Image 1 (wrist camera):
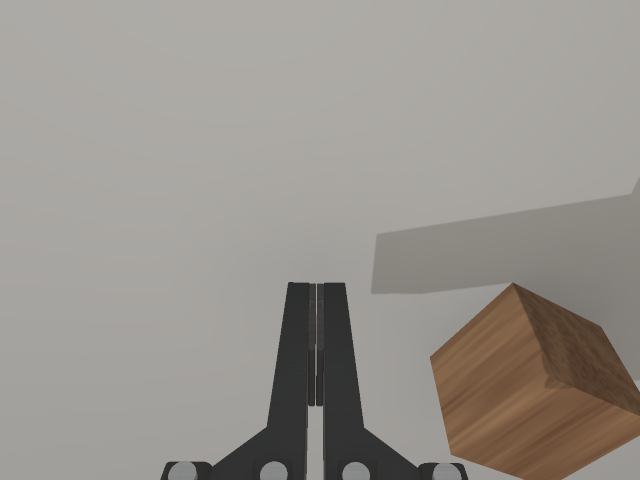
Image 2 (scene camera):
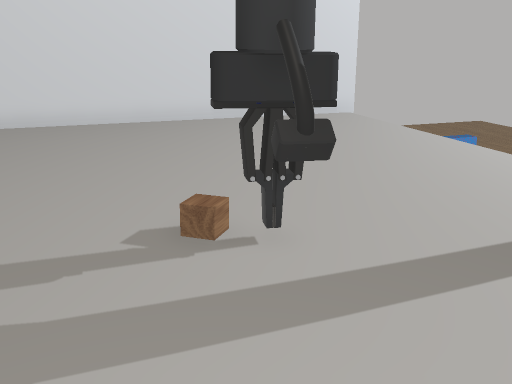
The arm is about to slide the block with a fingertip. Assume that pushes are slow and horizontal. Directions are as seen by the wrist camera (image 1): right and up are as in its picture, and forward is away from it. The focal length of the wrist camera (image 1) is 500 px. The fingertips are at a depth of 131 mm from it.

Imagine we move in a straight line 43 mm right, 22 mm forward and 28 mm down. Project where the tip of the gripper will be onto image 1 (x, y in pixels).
(459, 394)

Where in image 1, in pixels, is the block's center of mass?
(530, 386)

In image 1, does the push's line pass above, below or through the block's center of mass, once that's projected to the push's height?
Below it

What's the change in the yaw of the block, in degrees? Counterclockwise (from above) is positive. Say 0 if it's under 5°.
29
